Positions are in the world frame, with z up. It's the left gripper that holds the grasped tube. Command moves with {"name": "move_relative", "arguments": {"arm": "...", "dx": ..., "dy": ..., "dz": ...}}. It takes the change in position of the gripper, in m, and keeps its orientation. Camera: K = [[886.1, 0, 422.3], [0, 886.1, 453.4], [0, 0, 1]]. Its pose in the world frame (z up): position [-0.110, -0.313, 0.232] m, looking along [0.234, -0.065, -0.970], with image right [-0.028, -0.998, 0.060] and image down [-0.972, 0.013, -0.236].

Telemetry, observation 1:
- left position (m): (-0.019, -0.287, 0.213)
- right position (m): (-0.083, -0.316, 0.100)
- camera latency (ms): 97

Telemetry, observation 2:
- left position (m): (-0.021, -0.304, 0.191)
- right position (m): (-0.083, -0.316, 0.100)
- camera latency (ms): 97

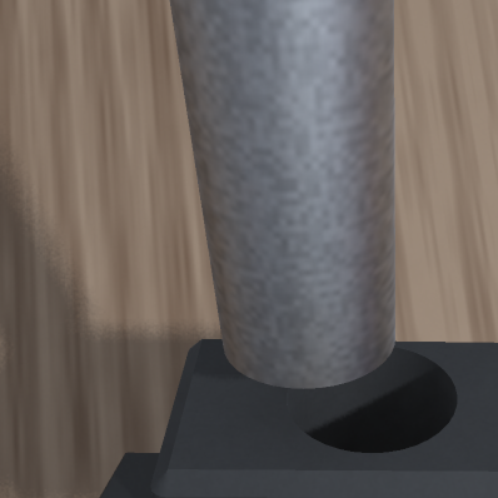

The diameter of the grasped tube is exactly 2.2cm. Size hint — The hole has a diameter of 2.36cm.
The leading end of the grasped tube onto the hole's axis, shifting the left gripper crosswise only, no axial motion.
{"name": "move_relative", "arguments": {"arm": "left", "dx": 0.001, "dy": -0.008, "dz": -0.001}}
